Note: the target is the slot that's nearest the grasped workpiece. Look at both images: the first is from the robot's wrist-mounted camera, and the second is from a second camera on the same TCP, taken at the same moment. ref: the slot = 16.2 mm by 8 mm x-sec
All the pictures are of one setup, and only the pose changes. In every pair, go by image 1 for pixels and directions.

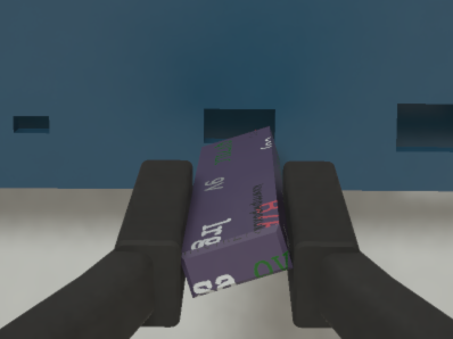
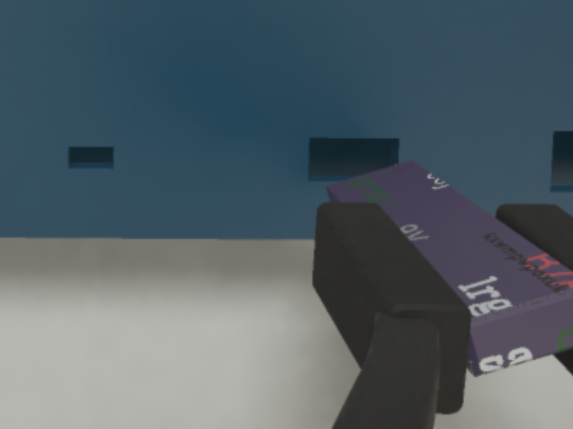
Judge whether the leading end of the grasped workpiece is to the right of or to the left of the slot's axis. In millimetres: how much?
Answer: Right, 0.2 mm
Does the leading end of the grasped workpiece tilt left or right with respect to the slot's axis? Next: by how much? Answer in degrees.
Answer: Right, 1 deg
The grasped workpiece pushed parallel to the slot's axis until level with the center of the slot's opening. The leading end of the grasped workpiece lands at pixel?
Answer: [240, 138]

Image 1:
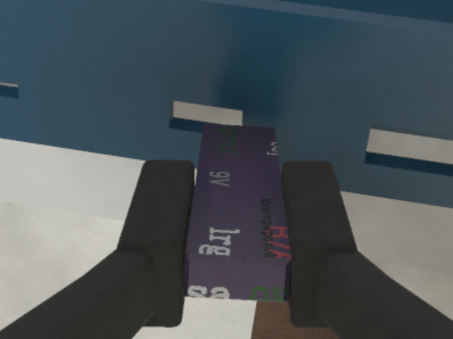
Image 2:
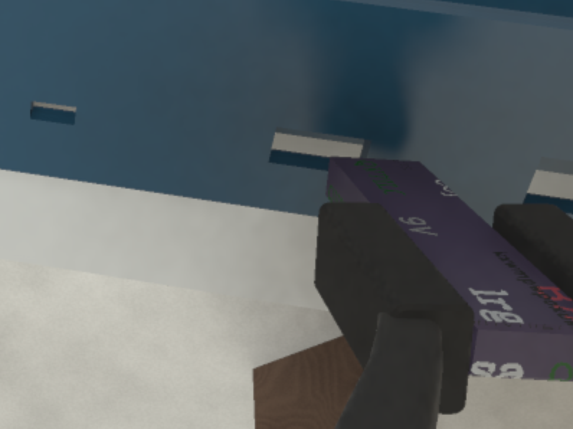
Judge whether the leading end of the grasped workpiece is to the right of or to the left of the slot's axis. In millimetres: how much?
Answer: Right, 8.0 mm
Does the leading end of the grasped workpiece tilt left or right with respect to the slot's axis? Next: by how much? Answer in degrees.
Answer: Left, 4 deg
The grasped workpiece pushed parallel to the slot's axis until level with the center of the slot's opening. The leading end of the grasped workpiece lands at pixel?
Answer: [241, 124]

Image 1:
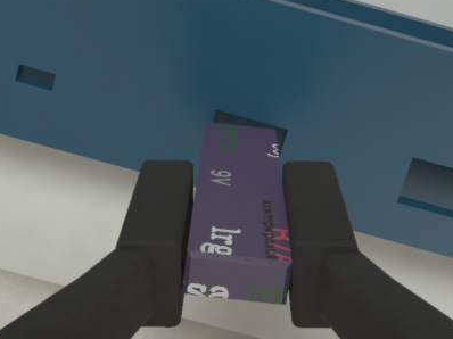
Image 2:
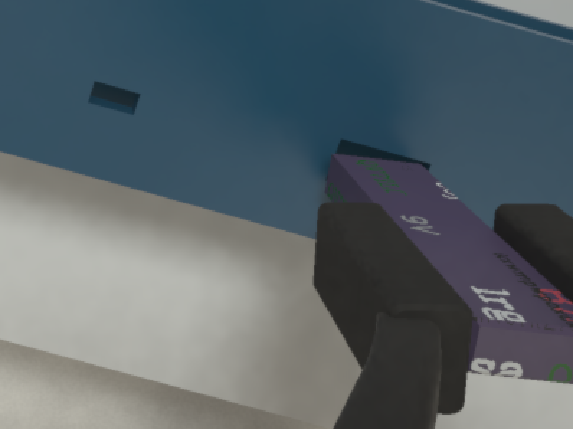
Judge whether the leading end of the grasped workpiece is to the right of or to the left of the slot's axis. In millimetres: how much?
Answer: Left, 1.8 mm
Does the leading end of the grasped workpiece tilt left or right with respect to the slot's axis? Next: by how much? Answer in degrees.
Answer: Left, 2 deg
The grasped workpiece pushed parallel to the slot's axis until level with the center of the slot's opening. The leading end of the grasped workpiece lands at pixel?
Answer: [238, 136]

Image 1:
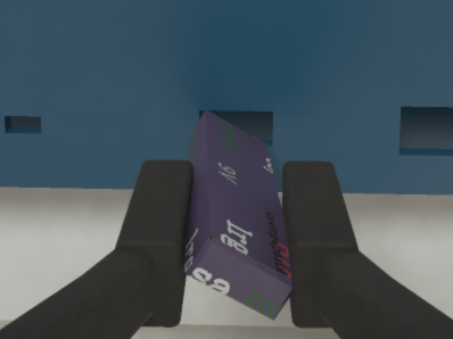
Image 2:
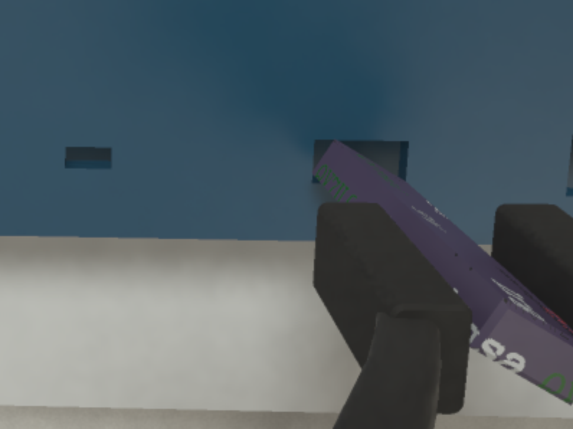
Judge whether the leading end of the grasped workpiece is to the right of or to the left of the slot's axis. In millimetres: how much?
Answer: Left, 1.5 mm
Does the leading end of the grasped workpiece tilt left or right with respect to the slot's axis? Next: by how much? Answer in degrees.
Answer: Left, 5 deg
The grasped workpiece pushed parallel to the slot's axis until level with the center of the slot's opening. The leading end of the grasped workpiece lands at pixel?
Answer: [228, 131]

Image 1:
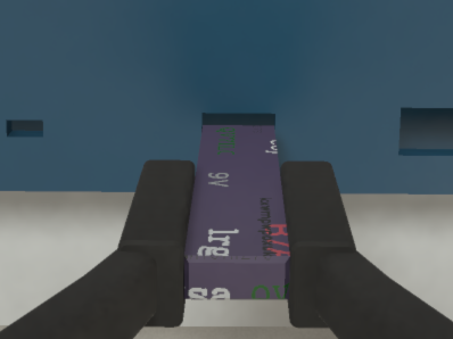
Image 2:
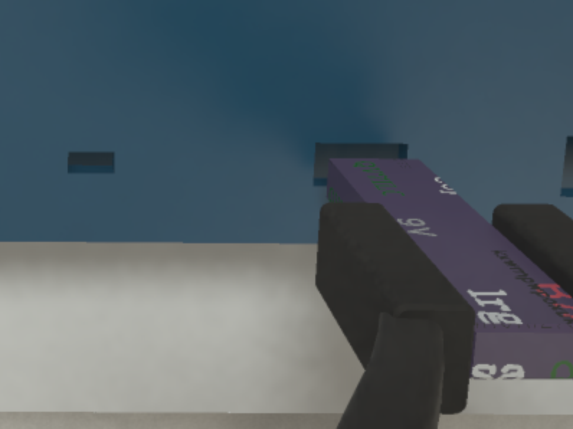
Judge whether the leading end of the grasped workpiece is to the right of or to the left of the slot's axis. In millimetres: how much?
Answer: 0.0 mm
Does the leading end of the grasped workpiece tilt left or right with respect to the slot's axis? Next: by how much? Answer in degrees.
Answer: 0 deg
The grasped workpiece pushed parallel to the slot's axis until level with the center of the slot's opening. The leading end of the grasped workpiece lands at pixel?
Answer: [238, 130]

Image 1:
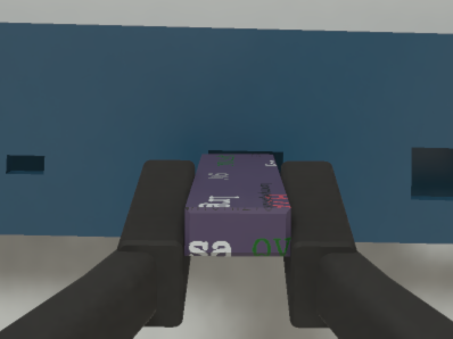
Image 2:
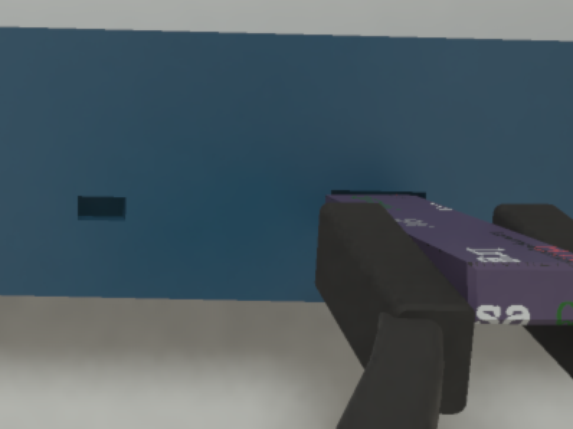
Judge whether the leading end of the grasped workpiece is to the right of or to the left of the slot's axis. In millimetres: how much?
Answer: Left, 1.7 mm
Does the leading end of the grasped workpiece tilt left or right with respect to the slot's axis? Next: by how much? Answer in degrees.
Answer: 0 deg
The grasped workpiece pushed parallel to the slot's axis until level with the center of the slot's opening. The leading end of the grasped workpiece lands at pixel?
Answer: [237, 169]
